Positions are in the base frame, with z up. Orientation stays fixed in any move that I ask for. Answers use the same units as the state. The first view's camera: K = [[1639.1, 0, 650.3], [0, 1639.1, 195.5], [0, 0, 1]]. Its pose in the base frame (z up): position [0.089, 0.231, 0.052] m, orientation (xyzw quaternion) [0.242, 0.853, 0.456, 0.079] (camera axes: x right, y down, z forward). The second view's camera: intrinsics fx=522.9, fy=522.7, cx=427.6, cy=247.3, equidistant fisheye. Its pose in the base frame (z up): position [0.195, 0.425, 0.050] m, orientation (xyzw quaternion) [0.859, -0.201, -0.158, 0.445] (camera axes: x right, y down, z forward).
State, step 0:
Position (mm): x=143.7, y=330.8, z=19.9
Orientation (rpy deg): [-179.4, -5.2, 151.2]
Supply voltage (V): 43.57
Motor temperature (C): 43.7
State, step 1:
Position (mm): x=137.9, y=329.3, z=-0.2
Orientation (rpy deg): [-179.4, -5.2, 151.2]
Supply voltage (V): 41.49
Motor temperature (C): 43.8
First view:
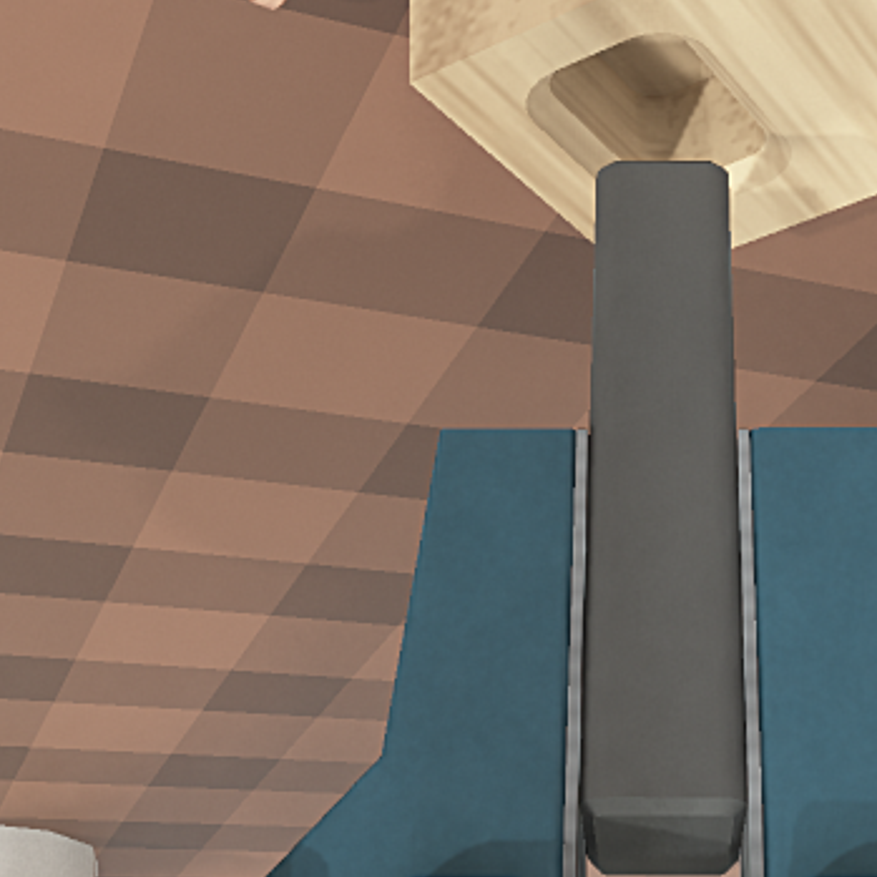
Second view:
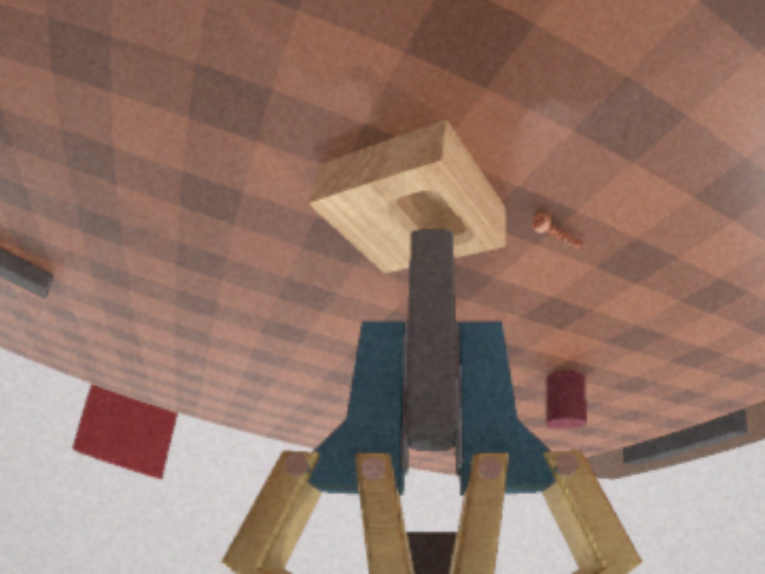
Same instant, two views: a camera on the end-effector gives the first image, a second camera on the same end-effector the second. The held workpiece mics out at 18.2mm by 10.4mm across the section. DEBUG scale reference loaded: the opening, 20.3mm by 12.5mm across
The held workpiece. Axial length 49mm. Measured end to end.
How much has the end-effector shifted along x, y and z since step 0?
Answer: x=-5.8, y=-1.5, z=-20.1
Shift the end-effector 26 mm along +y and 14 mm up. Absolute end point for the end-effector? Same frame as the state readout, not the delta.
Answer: x=137.9, y=355.3, z=13.8
